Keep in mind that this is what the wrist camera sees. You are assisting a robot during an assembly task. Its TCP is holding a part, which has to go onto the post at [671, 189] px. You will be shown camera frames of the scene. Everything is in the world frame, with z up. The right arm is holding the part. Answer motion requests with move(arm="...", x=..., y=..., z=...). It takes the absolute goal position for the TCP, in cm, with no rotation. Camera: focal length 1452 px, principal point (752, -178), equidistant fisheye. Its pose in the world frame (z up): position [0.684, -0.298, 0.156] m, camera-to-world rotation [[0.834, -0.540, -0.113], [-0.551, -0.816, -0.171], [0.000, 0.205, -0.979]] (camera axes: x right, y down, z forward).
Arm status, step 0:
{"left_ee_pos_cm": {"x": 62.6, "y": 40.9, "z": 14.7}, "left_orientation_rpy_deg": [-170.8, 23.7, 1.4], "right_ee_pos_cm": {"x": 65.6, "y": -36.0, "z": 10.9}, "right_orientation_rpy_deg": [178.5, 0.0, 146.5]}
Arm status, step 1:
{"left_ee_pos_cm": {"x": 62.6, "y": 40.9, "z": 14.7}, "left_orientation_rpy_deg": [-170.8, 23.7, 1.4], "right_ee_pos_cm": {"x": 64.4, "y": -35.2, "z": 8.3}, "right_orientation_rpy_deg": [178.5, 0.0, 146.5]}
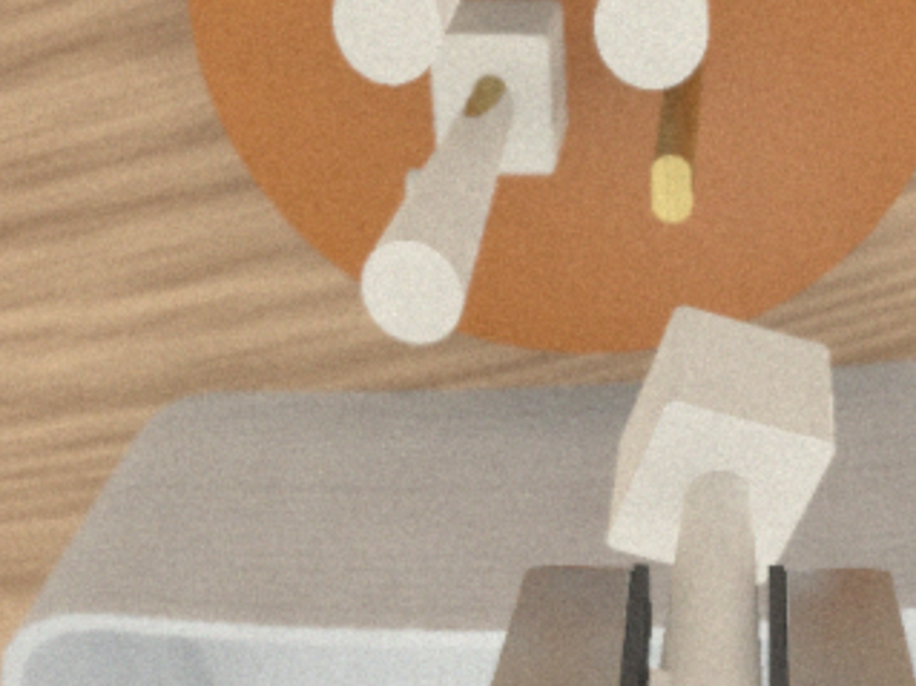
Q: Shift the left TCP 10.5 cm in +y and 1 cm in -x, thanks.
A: move(arm="left", x=61.6, y=51.4, z=14.7)
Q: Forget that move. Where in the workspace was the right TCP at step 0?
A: {"x": 65.6, "y": -36.0, "z": 10.9}
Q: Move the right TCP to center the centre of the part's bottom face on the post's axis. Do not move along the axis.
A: move(arm="right", x=64.4, y=-34.3, z=8.3)
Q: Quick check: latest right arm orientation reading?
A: [178.5, 0.0, 146.5]
